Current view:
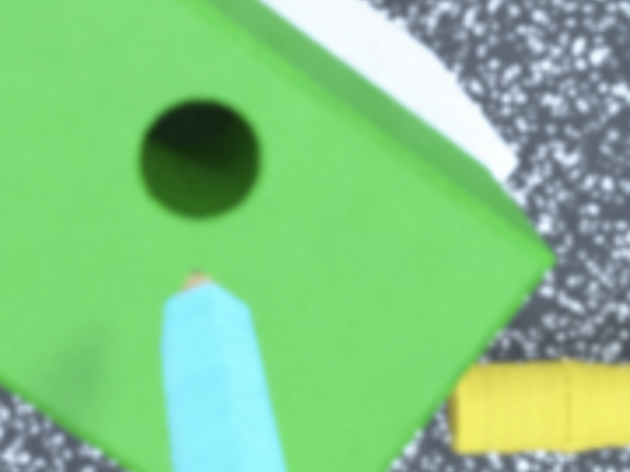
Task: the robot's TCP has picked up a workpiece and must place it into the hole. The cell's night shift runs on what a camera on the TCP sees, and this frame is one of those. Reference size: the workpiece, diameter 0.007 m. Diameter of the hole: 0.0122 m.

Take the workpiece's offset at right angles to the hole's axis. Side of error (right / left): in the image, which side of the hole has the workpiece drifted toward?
Left
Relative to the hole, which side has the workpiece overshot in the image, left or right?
Left
